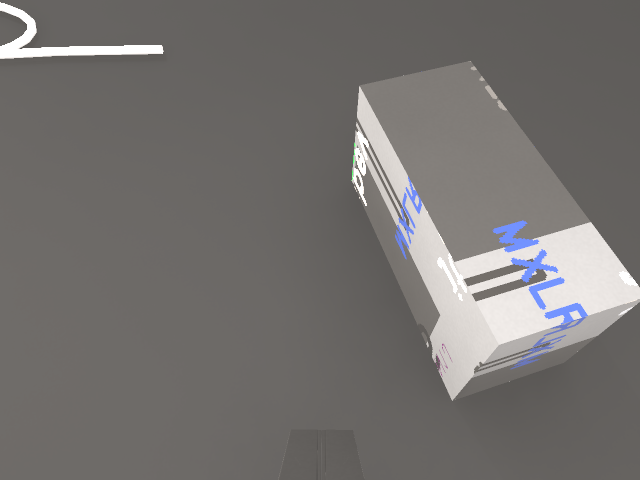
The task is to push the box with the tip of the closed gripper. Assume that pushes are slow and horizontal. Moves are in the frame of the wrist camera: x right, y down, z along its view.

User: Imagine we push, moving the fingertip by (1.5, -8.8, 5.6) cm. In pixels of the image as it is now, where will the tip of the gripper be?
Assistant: (364, 122)

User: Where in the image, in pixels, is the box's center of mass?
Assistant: (461, 223)

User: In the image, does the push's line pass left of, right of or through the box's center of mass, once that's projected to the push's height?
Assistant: Left of it

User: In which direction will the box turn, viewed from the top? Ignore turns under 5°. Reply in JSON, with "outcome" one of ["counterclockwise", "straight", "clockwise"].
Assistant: {"outcome": "clockwise"}
